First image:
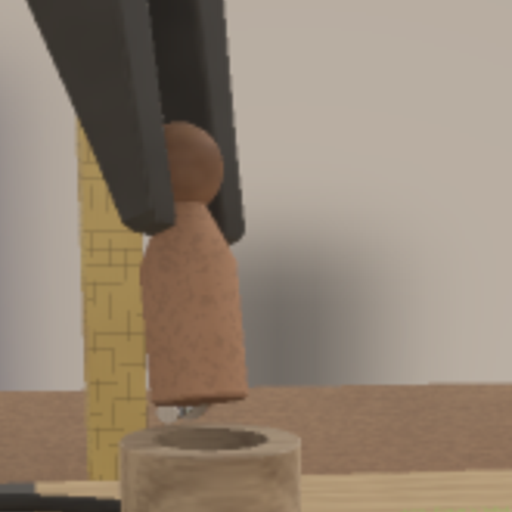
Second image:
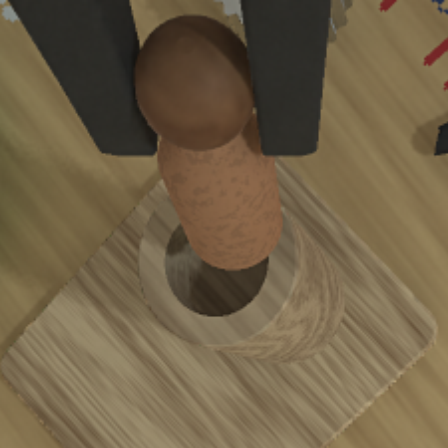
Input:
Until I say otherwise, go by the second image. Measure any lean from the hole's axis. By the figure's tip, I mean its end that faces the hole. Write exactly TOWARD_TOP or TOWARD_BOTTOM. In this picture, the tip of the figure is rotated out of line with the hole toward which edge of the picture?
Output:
TOWARD_BOTTOM

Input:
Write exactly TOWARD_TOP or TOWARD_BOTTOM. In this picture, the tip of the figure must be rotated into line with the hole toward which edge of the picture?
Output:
TOWARD_TOP

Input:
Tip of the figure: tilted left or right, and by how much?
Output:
Left by 10°

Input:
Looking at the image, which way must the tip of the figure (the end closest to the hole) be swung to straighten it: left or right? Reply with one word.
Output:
right

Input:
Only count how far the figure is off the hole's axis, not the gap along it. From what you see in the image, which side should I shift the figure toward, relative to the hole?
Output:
The left

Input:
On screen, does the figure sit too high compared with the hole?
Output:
Yes

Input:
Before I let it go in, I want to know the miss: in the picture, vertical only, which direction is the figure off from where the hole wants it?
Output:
Up
